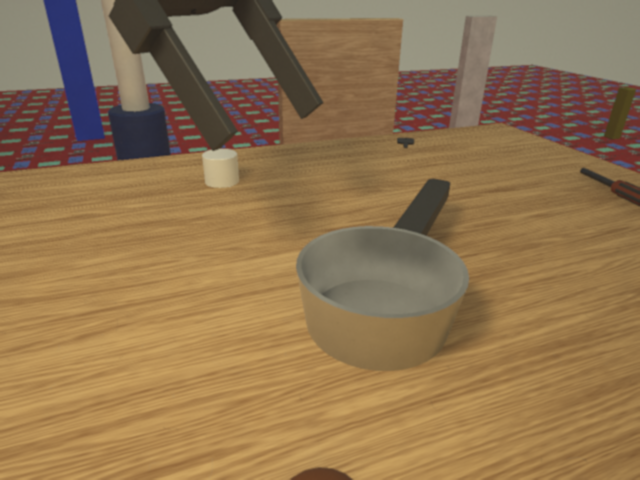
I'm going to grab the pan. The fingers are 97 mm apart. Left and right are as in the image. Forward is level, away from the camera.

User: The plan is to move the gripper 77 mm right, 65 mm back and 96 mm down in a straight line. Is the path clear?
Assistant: No.
